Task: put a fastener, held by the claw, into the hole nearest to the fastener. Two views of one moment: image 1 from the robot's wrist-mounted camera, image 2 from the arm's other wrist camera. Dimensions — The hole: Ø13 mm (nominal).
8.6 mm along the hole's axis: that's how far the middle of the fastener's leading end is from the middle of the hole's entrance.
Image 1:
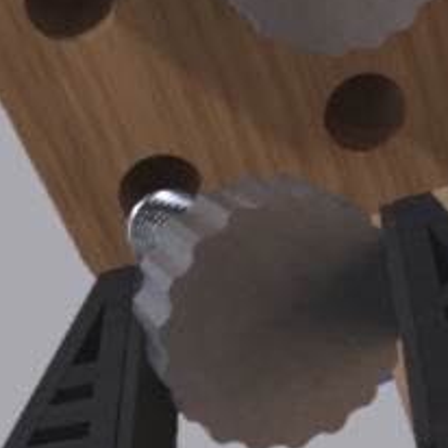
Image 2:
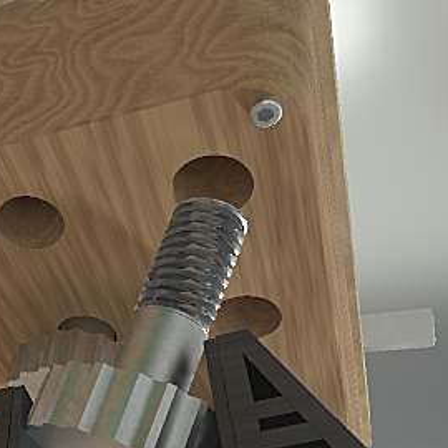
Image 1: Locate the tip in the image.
[165, 228]
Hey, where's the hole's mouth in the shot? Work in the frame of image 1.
[161, 193]
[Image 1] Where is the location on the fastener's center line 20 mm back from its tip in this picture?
[214, 266]
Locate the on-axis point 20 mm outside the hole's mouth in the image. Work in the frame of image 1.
[177, 264]
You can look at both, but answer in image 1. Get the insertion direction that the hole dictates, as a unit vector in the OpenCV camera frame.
[-0.03, -0.55, 0.84]
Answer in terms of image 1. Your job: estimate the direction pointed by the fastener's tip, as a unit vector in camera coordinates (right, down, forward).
[-0.21, -0.29, 0.94]
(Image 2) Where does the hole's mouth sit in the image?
[211, 187]
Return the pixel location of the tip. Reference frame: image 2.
[211, 218]
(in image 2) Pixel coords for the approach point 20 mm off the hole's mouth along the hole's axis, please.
[202, 275]
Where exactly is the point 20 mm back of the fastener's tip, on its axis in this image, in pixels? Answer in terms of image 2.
[168, 328]
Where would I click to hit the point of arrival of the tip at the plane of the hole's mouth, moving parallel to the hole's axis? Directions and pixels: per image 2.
[214, 182]
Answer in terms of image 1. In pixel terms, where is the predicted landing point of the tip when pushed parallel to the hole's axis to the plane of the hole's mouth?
[159, 199]
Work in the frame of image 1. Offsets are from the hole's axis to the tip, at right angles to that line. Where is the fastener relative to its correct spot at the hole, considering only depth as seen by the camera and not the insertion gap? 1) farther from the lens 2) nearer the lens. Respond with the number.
1
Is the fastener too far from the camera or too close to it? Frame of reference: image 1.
Too far from the camera, by 1.0 mm.
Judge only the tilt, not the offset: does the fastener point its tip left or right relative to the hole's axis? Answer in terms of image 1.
Left
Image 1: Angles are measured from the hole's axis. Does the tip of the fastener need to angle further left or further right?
Further right
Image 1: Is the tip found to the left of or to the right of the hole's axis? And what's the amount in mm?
0.5 mm left
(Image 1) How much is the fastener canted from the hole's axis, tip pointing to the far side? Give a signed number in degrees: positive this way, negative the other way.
13
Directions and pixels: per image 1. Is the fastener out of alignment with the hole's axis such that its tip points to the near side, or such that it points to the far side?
Far side
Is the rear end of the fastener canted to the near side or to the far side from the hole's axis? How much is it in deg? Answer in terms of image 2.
14° to the far side
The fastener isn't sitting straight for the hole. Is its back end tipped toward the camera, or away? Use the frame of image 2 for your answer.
Away
